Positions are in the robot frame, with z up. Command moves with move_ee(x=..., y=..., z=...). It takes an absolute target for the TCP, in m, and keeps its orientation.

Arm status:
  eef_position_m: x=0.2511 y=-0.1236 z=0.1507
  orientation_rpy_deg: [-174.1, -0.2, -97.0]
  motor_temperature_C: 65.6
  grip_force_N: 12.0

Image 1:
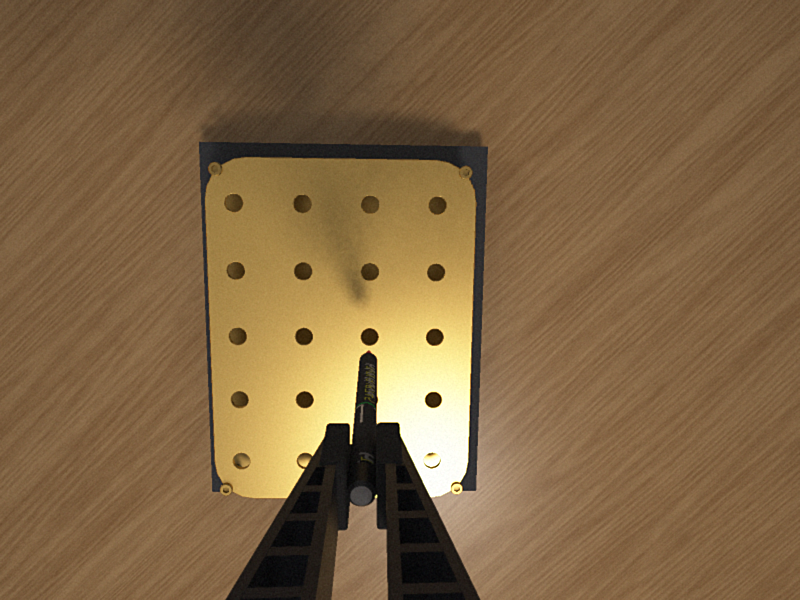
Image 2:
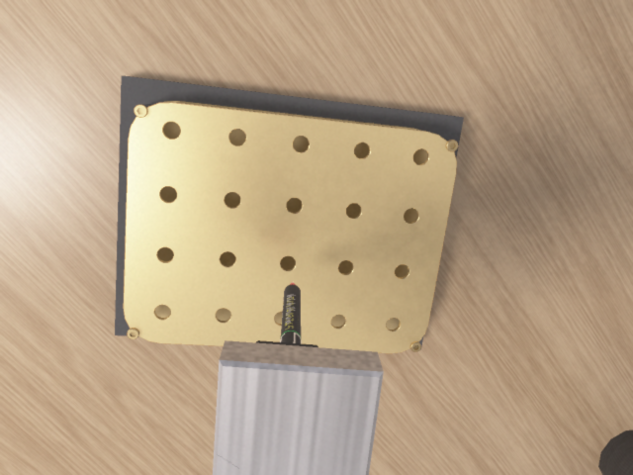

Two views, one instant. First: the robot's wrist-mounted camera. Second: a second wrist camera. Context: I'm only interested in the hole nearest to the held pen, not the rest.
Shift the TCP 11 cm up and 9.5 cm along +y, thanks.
move_ee(x=0.2511, y=-0.0286, z=0.2607)
